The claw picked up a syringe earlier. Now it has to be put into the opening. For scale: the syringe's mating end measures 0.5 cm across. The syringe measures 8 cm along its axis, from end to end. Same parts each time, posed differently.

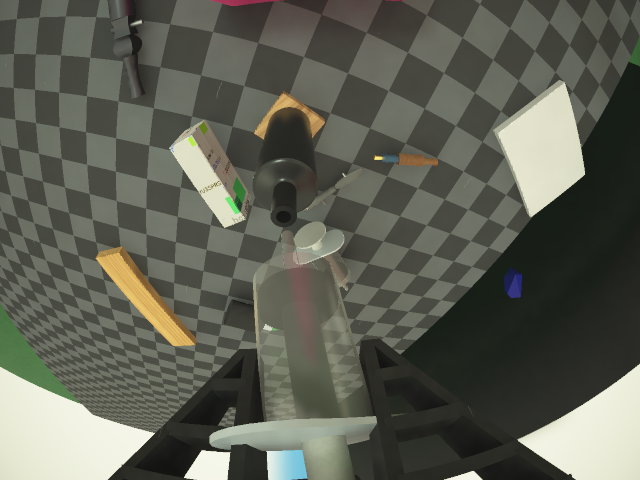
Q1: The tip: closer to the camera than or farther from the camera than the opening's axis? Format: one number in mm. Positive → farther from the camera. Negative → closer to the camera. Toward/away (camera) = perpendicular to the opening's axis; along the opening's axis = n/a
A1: -2.0

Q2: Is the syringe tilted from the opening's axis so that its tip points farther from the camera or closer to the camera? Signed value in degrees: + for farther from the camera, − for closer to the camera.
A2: -2

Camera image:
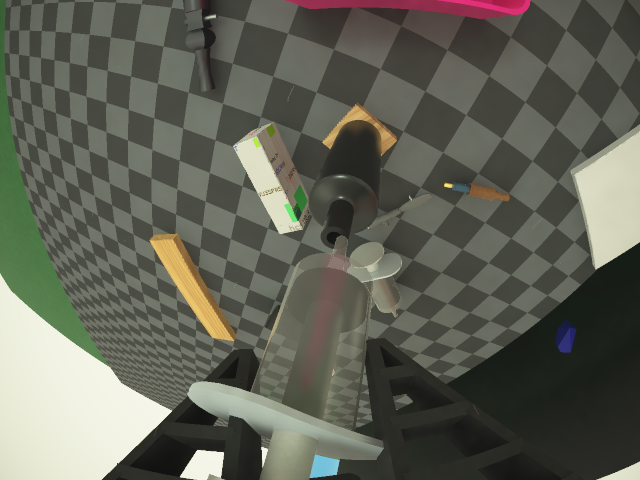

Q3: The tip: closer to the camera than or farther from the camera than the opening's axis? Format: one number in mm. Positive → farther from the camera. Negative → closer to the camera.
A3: -0.9

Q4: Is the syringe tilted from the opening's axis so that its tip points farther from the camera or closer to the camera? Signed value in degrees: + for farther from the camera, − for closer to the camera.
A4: -1

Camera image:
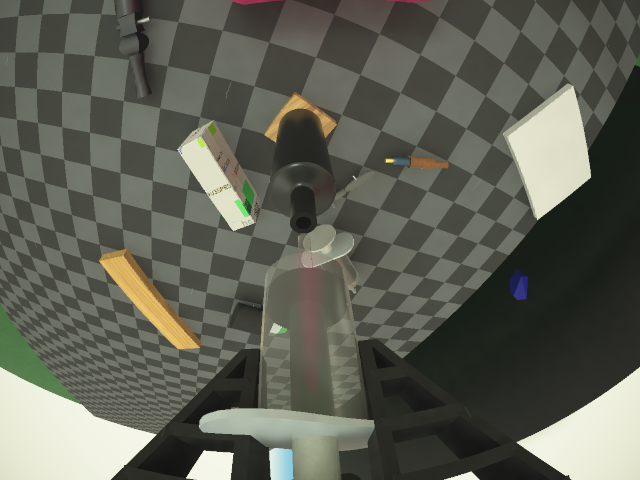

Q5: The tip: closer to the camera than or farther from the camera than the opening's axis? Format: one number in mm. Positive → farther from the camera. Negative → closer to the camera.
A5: 0.0

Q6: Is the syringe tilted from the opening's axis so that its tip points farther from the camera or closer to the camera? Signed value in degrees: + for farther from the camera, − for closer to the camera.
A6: 0

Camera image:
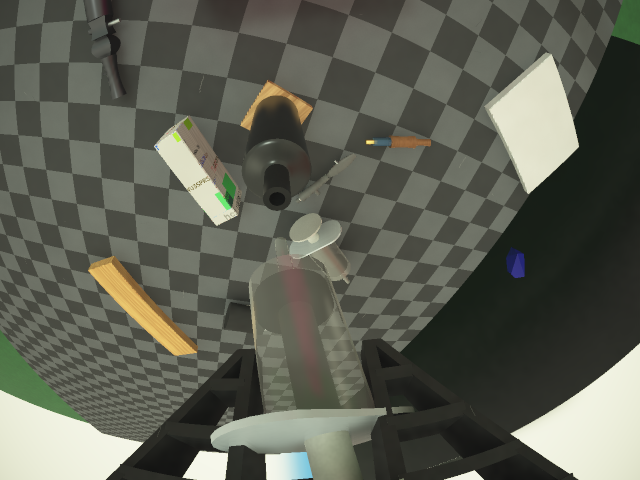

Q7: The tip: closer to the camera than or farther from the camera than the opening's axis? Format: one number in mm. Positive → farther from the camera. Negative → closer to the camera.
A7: 10.7

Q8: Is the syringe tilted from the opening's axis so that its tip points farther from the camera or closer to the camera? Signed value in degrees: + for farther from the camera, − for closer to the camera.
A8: 1

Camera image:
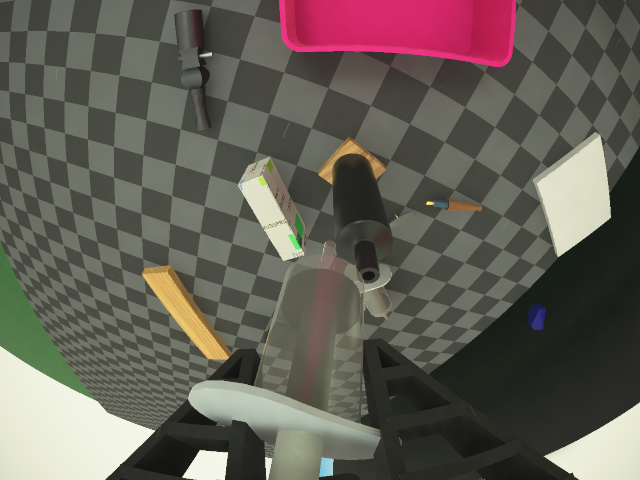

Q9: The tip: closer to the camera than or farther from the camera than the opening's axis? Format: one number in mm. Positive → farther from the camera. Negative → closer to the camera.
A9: -26.5

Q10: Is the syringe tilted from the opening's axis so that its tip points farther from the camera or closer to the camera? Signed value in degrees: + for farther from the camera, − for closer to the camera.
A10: 3

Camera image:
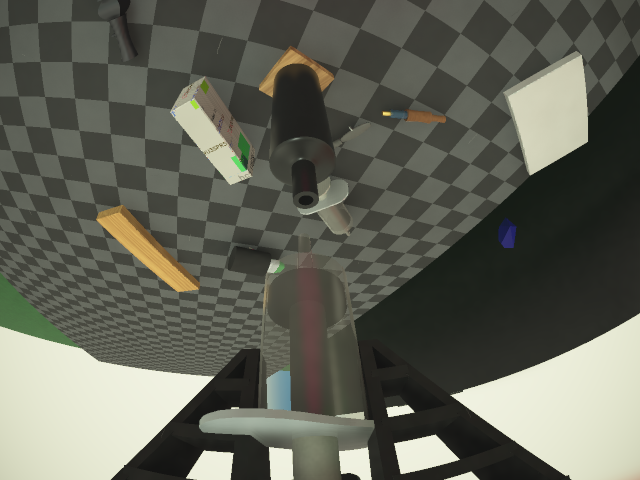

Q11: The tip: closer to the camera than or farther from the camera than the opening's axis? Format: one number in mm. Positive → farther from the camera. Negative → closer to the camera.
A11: -0.5

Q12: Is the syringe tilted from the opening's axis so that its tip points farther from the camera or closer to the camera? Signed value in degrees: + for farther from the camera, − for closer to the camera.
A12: 15

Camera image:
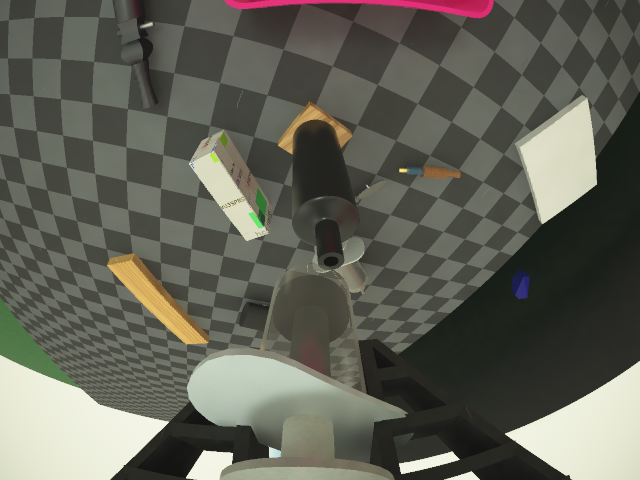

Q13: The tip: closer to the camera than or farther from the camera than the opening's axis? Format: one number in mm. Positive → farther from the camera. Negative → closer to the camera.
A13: 0.2

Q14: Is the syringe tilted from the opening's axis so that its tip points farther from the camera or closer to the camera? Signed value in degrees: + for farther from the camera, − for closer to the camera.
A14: 22

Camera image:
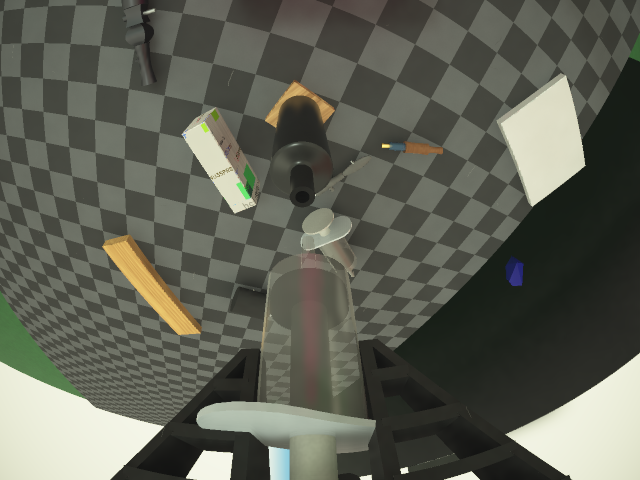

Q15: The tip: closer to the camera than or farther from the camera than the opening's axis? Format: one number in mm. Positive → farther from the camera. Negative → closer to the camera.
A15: 4.2

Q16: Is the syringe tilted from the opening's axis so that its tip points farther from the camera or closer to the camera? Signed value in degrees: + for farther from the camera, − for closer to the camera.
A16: 3
